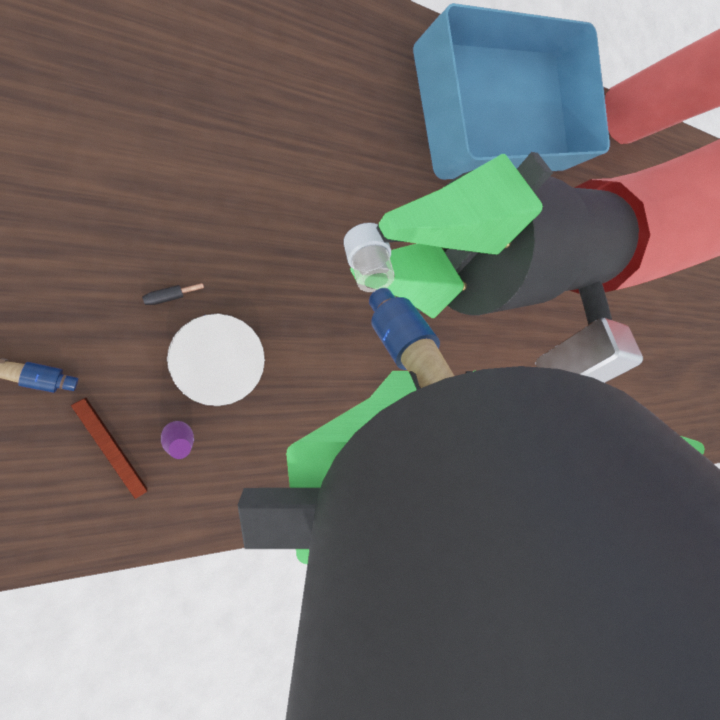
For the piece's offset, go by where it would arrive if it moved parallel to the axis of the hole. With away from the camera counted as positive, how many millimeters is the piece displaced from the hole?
-1.5 mm
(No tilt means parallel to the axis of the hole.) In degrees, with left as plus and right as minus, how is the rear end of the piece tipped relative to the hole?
-14°
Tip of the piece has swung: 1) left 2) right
1
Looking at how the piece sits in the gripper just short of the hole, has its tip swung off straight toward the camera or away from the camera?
Its tip has swung 10° away from the camera.
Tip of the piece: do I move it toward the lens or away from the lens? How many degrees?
Toward the lens, 10°
